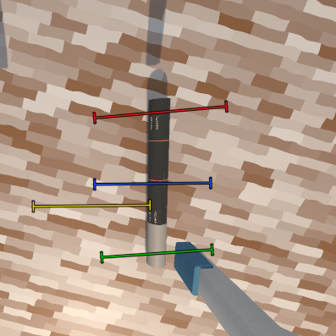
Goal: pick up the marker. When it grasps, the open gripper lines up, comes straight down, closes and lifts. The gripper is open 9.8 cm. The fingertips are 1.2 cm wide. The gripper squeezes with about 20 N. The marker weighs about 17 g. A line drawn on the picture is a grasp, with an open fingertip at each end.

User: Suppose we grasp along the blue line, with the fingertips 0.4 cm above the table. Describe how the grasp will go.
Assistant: It's held firmly, and lifts cleanly.
